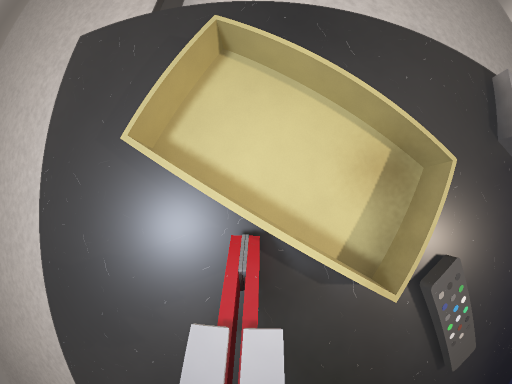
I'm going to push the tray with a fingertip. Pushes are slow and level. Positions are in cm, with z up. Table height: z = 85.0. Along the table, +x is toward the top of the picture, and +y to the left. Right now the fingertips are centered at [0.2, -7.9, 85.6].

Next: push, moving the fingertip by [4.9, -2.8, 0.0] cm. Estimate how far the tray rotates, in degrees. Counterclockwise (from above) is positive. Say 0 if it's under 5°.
0

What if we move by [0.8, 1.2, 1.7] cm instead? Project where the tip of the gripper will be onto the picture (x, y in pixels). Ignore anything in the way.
[223, 236]

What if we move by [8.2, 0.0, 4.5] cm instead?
[240, 94]

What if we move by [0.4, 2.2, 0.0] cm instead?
[213, 238]
